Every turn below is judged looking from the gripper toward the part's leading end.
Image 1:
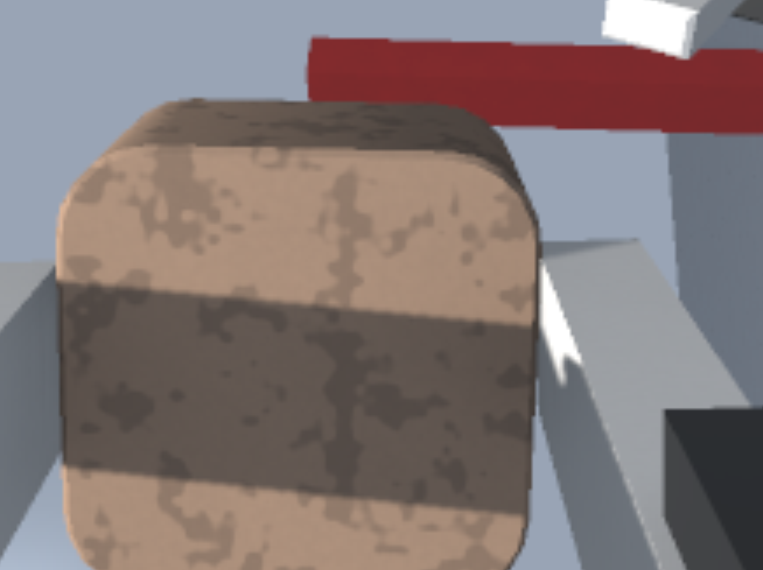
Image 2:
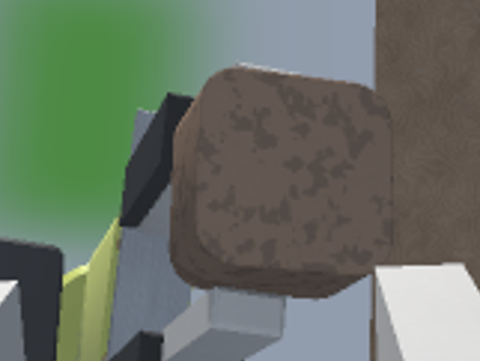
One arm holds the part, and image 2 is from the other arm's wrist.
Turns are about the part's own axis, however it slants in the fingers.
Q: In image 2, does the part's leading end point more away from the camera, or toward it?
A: toward
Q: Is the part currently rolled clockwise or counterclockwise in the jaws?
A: clockwise
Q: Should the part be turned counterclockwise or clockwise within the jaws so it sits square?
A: counterclockwise
